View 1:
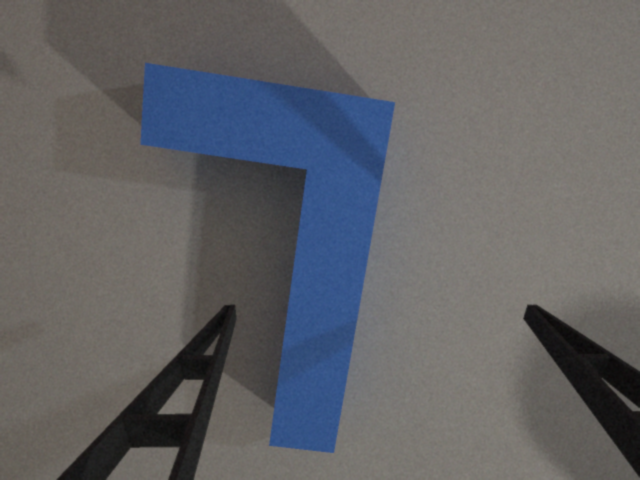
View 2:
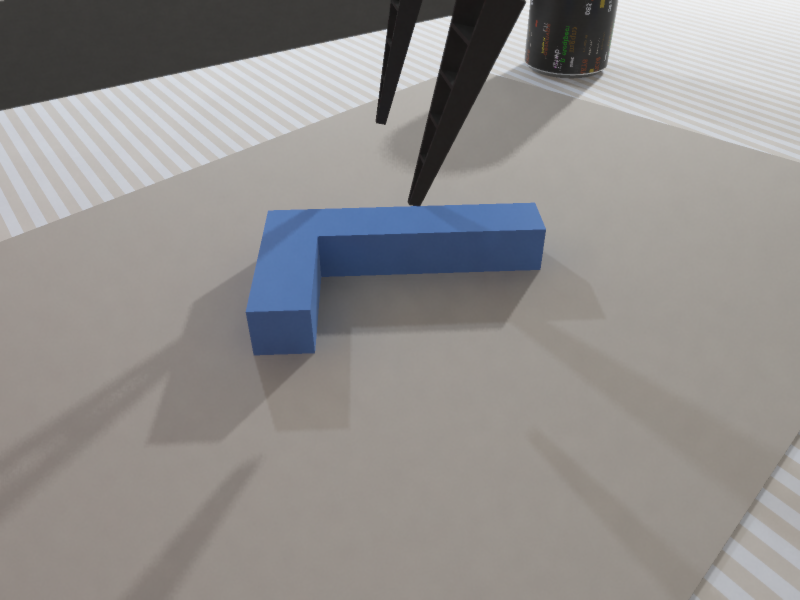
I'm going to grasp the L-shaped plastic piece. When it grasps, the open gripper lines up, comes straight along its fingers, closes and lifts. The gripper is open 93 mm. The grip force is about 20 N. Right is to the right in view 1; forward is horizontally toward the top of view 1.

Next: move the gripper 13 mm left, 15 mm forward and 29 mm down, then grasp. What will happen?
It's held firmly, and lifts cleanly.

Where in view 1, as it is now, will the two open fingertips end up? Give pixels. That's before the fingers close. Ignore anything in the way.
[215, 247] and [456, 248]

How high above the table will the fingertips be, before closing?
23 mm
